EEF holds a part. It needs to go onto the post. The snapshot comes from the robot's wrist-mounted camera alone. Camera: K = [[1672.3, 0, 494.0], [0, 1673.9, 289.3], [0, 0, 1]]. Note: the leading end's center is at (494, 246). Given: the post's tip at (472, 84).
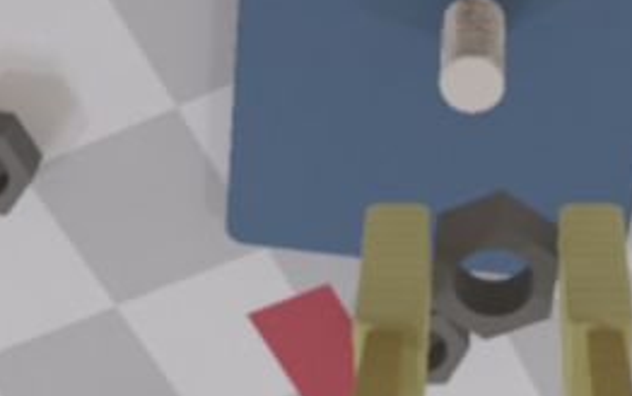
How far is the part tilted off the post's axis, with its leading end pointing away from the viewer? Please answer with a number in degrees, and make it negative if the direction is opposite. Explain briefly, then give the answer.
If it were straight, the part would be seen about 34° from end-on
It's seen about 34° from end-on
Its tail end leans 34 - 34 = 0°
=> 0
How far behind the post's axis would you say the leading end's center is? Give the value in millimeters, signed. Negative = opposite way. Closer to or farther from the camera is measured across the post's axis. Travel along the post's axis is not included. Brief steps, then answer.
Leading end at (494, 246), post at (472, 84)
Gap along the axis ≈ 31.2 mm
Pushed straight on, it lands at (495, 104)
Its miss has a component of 19.1 px away from the viewer
Scale that way ≈ 7.32 px/mm
Offset = 19.1 / 7.32 = 2.6 mm
=> +2.6
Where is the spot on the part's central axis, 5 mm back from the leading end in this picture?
(493, 273)
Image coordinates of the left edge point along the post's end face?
(440, 84)
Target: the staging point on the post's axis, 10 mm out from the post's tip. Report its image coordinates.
(470, 125)
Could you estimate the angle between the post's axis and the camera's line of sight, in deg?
28°
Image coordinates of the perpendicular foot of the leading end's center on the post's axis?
(467, 225)
